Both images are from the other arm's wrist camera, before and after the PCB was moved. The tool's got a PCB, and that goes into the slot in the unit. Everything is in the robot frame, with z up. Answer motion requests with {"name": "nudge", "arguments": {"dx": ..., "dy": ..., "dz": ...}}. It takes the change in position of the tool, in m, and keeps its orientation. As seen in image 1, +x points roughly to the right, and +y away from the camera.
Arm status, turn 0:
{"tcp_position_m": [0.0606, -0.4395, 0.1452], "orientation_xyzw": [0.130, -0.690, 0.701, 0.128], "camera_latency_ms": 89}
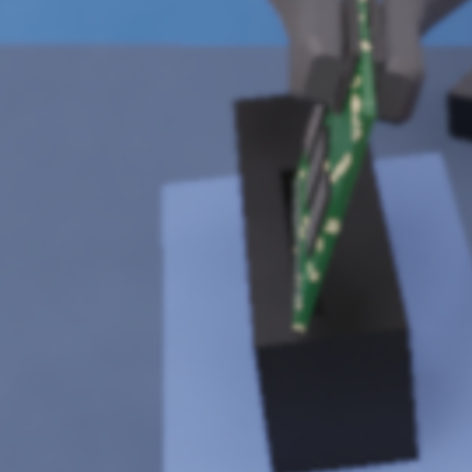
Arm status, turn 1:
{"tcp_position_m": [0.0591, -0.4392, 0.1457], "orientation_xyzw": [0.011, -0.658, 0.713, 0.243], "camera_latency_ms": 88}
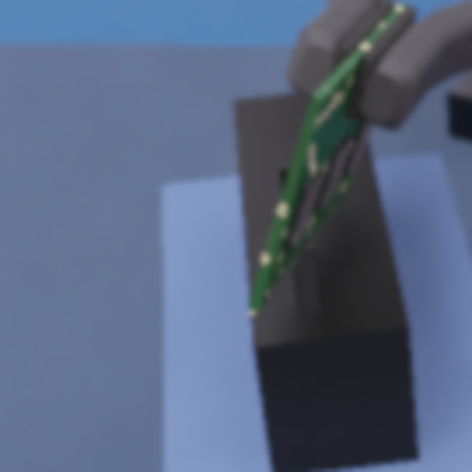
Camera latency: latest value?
88 ms
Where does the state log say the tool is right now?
[0.0591, -0.4392, 0.1457]
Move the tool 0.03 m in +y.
{"name": "nudge", "arguments": {"dx": 0.0000, "dy": 0.0300, "dz": 0.0000}}
